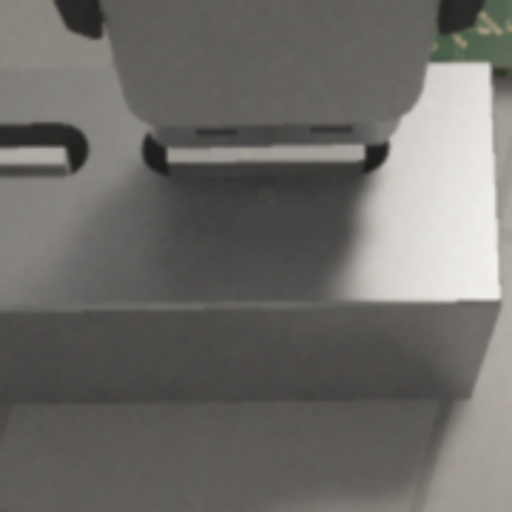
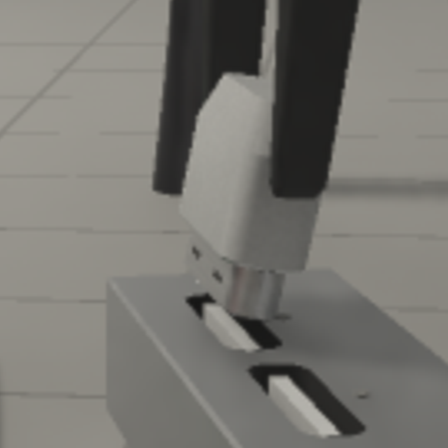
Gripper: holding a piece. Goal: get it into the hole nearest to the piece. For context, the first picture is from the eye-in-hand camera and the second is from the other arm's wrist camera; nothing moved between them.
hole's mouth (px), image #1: (265, 147)
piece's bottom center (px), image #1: (274, 117)
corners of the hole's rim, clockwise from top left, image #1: (143, 121), (388, 118), (389, 173), (142, 176)
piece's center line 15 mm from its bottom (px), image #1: (270, 12)
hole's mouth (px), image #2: (231, 320)
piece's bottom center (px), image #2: (227, 290)
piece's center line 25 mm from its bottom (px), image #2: (269, 98)
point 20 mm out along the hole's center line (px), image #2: (234, 165)
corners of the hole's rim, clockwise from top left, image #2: (180, 295), (234, 293), (289, 348), (229, 351)
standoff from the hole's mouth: 3.7 mm
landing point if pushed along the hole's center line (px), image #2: (227, 318)
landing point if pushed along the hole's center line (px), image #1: (274, 144)
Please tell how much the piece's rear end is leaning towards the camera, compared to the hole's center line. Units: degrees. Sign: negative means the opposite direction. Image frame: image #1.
+11
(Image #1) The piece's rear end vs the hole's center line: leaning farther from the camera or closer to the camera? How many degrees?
closer, 11 degrees
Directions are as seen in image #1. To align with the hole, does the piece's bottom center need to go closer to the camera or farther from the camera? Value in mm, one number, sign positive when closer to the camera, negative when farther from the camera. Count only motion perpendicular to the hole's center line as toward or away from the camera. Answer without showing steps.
+0.4
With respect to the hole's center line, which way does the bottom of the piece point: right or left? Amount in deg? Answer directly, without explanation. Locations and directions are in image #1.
right, 1 degree
